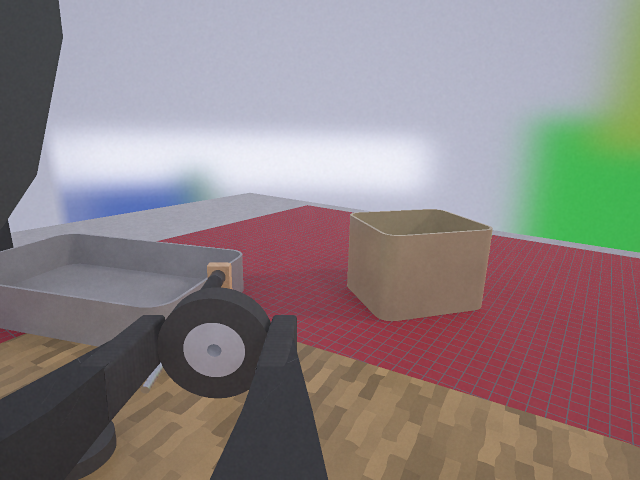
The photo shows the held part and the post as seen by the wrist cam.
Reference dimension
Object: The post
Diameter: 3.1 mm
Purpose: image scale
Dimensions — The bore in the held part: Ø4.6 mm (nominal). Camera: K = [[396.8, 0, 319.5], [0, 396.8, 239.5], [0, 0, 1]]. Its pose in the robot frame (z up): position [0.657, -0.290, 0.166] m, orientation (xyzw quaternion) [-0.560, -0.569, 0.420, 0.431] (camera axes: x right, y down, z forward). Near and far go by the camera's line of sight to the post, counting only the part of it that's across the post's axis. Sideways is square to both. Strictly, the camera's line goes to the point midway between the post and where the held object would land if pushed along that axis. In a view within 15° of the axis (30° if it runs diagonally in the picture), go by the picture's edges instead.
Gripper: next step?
Shift the held part 1.4 cm to the left and 3.4 cm further from the camera. Then guide it straight on.
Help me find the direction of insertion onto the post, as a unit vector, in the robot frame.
[-1.00, -0.01, 0.00]
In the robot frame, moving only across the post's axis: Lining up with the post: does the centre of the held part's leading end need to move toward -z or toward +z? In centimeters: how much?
2.3 cm -z
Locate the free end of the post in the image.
(145, 390)
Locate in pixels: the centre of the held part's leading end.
(221, 335)
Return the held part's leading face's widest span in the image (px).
106
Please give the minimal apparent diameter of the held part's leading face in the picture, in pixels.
92
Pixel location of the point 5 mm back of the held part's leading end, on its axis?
(217, 342)
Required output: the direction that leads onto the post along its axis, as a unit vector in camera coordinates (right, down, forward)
[-0.01, -0.28, 0.96]
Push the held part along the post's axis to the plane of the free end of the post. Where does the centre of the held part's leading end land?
(221, 333)
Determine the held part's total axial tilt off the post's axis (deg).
0
